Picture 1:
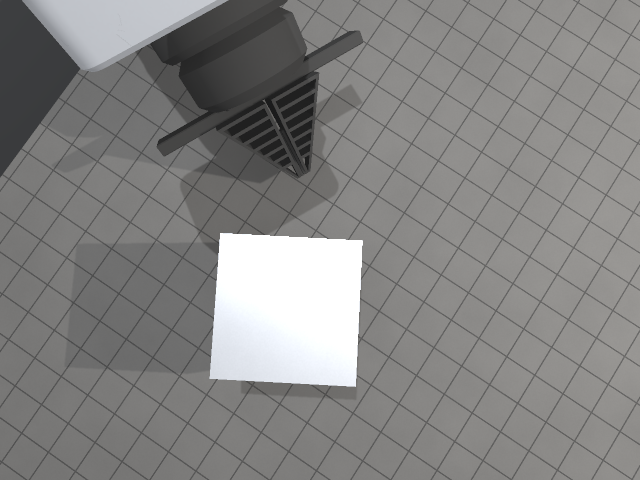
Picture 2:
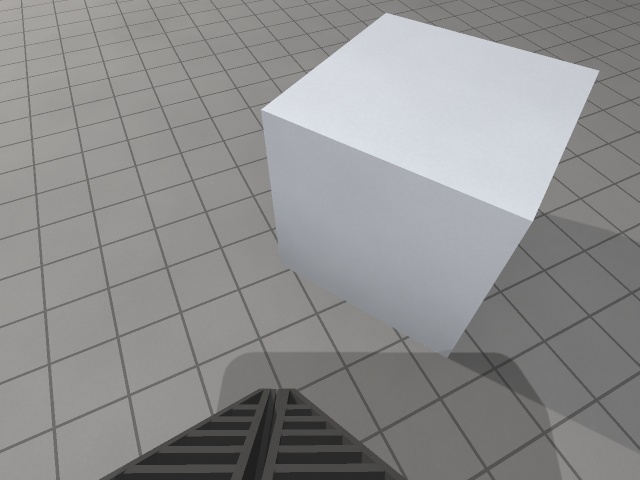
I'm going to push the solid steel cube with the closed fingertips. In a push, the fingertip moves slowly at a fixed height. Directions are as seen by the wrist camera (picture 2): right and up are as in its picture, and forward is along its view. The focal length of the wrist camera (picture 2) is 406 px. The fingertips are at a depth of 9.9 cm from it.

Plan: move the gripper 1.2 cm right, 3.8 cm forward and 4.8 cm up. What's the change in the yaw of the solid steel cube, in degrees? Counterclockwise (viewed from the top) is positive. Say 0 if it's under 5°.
-17

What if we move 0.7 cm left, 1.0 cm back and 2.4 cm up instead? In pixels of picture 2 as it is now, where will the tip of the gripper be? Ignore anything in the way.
(239, 307)
